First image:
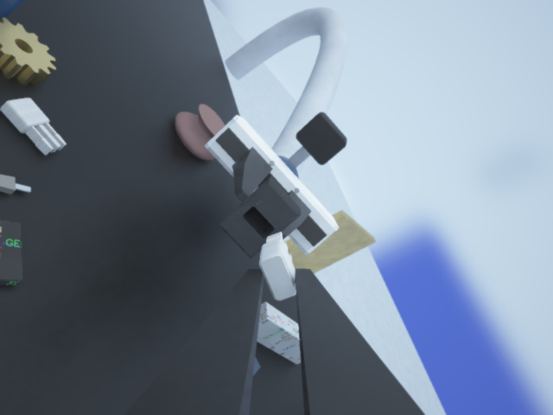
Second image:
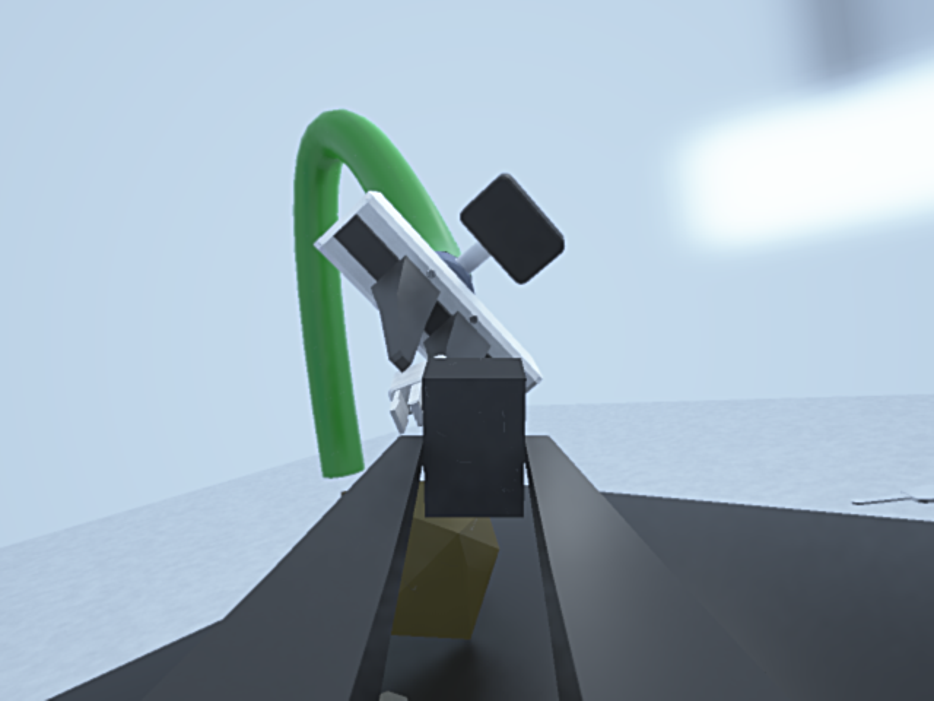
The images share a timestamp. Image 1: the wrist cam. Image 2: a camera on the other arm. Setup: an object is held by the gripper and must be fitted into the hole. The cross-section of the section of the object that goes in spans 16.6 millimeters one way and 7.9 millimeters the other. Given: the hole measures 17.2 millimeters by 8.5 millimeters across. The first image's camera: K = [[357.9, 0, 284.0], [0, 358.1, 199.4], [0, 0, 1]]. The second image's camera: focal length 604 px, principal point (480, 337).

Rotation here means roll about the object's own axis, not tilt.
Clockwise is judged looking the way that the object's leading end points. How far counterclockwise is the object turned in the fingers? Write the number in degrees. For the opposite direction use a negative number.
21
